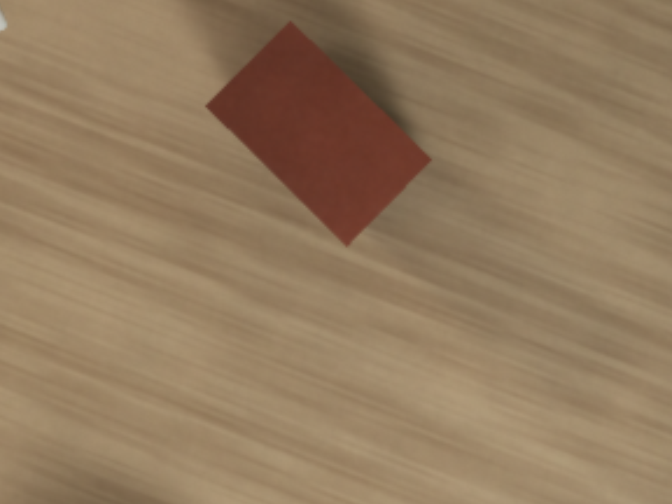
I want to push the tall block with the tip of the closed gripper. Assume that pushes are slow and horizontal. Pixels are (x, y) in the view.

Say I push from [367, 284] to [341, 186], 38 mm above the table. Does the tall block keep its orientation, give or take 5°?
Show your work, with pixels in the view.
In the view, it goes mostly up.
The center of mass is at [328, 134].
The push's line passes through the center of mass.
Pushing up, through the center of mass, slides it with almost no turn.
Answer: Yes
